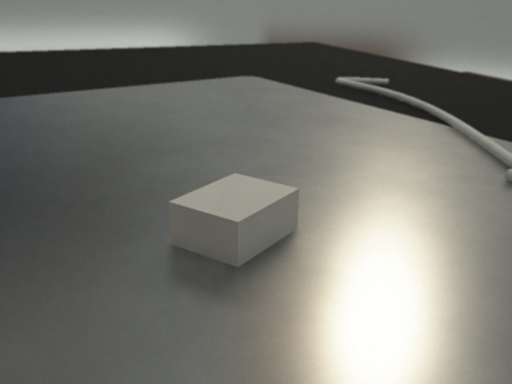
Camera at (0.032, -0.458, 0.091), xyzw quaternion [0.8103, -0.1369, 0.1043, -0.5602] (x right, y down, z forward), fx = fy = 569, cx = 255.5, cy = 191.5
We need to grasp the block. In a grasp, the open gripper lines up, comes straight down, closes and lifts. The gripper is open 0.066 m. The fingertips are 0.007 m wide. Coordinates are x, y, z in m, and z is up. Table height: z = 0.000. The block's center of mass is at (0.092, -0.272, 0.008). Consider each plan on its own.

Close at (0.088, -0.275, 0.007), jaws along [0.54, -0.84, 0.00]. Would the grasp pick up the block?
Yes.

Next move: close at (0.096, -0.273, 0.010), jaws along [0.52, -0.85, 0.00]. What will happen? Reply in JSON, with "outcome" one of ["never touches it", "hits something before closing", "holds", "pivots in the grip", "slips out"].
{"outcome": "holds"}

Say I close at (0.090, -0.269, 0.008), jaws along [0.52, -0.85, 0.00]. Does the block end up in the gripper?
Yes.
